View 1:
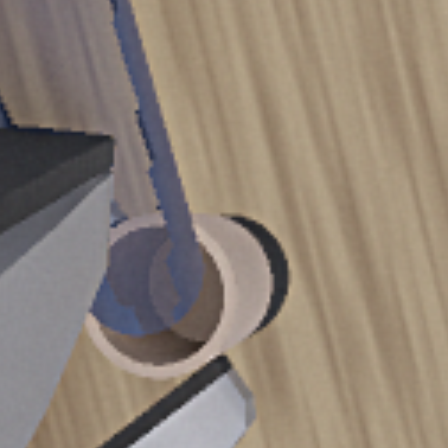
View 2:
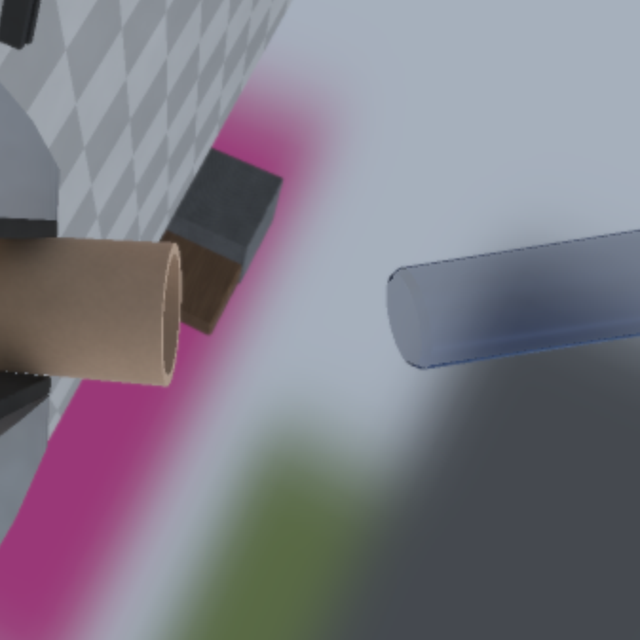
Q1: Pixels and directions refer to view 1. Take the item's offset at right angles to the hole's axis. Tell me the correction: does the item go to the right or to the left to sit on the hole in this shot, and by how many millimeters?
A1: To the left, 2.9 millimeters

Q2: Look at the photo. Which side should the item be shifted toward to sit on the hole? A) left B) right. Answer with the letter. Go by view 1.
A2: A

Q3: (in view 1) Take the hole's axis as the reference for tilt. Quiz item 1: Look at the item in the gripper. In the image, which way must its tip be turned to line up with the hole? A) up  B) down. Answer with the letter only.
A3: A

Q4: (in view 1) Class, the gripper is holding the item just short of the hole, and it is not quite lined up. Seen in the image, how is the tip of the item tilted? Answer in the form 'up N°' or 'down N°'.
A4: down 17.3°

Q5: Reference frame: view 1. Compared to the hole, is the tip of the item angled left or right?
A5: Left.

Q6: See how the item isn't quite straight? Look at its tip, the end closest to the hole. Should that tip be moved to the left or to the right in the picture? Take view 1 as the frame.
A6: Right

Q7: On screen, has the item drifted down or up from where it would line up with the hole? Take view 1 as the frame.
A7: Up

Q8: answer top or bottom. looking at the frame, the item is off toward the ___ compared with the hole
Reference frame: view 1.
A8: top

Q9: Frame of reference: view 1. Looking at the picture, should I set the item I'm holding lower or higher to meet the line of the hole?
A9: lower
